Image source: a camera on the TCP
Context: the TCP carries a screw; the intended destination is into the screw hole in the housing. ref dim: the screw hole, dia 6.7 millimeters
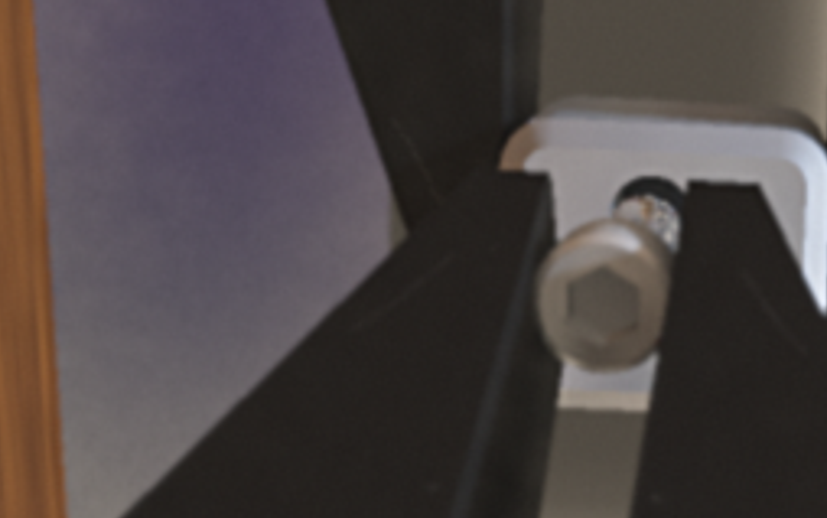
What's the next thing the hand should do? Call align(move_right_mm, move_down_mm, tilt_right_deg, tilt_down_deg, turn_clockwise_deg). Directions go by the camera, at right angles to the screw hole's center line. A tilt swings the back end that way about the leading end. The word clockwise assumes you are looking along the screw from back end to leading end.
align(0.1, -0.2, 2, -1, 0)
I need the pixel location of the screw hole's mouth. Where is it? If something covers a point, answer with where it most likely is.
[651, 216]
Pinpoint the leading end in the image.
[644, 233]
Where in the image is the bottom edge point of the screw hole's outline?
[652, 258]
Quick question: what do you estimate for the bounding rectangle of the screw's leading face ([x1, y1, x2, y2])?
[606, 196, 682, 269]
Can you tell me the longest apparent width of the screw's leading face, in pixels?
76 px
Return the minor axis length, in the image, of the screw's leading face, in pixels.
73 px
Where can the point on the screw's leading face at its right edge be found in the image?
[682, 233]
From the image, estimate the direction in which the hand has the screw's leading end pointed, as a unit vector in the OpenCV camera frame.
[0.00, -0.23, 0.97]
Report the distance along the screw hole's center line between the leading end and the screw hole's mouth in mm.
Can't tell exactly from nearly end-on: about 1 to 18 mm. A side view would help.
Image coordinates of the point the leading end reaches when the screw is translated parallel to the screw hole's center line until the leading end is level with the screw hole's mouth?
[650, 219]
